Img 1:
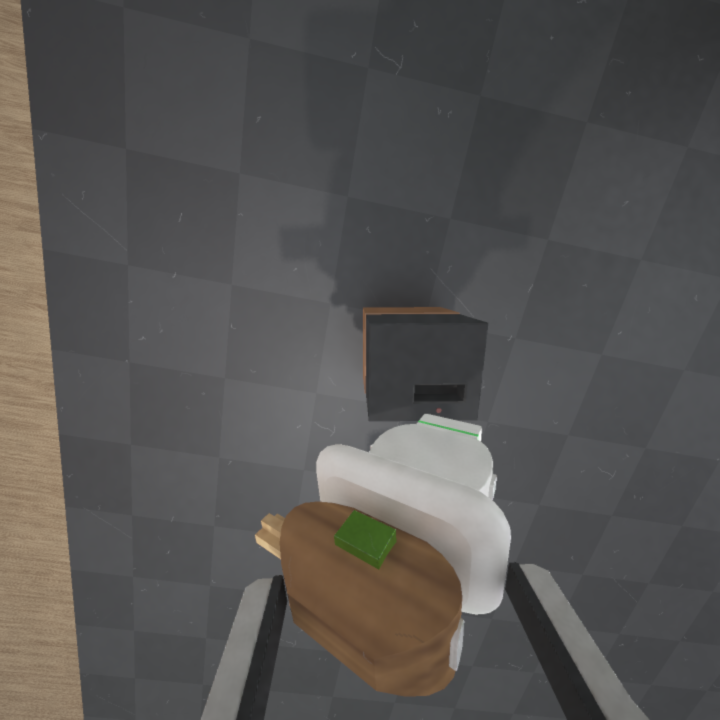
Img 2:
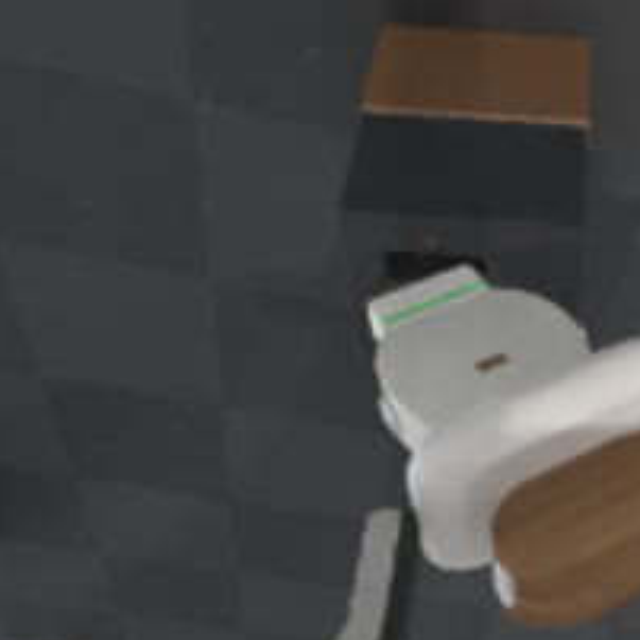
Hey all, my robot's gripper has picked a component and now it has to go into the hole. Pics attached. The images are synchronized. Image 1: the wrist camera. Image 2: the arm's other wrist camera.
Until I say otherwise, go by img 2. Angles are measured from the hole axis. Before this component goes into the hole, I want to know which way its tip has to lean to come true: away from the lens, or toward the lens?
Toward the lens
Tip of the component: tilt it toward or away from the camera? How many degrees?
Toward, 13°
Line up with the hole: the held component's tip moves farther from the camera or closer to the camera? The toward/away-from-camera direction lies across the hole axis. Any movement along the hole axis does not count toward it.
farther
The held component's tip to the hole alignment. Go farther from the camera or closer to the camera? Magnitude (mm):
farther, 6.4 mm
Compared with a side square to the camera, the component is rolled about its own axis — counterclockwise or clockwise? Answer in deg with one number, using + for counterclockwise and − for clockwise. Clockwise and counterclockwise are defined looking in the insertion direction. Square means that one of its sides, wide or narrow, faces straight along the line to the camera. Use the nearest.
-24
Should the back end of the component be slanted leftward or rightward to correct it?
It should be slanted leftward.
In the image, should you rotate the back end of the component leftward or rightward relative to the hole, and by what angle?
Leftward, 32°
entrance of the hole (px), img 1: (439, 393)
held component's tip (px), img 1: (451, 427)
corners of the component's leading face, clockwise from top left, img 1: (426, 413), (480, 425), (479, 442), (426, 428)
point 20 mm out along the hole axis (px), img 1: (457, 416)
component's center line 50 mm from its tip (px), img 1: (384, 543)
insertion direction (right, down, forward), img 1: [-0.02, -0.26, 0.97]
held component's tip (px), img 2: (419, 297)
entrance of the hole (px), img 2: (433, 270)
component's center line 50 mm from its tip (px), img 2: (575, 484)
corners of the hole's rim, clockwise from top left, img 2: (379, 252), (485, 258), (486, 287), (383, 281)
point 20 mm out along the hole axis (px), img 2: (421, 346)
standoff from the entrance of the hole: 14.8 mm
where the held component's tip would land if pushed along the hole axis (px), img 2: (429, 241)
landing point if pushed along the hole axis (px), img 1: (439, 409)
